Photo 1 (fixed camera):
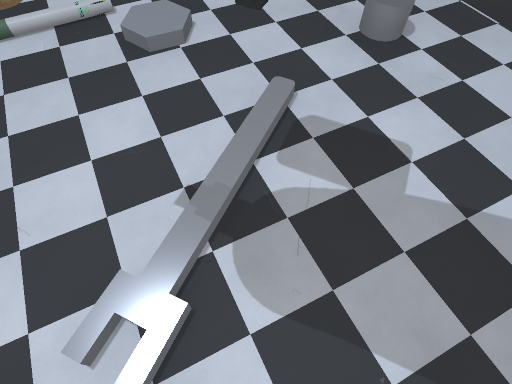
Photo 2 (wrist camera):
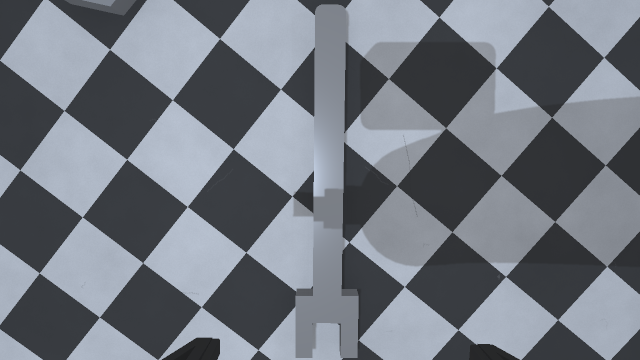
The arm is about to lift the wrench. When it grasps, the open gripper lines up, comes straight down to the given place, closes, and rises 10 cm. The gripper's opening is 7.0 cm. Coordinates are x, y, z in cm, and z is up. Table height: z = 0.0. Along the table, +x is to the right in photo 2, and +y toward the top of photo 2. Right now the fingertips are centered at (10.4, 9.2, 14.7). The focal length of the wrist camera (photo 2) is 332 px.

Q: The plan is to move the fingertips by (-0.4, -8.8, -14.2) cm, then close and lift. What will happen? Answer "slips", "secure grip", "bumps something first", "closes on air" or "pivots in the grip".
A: pivots in the grip
